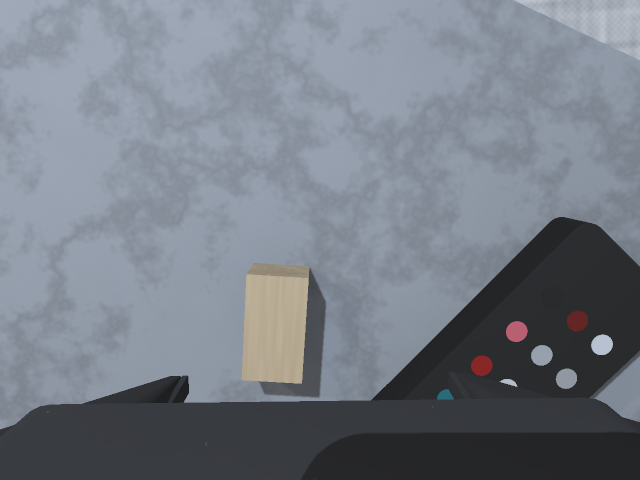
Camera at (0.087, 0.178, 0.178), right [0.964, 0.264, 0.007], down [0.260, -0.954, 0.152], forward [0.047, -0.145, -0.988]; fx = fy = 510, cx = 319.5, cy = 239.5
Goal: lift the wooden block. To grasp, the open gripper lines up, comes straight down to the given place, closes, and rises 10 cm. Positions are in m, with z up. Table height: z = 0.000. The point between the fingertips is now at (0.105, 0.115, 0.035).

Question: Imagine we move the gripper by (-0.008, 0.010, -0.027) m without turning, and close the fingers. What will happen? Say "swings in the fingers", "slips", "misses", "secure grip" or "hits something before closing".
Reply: secure grip

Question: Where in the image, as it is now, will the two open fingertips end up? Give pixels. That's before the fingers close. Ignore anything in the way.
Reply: (193, 317) and (416, 314)

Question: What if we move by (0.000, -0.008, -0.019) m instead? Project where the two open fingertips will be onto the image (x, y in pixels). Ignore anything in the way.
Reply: (197, 381) and (426, 378)

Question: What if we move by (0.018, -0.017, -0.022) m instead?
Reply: (243, 413) and (465, 410)
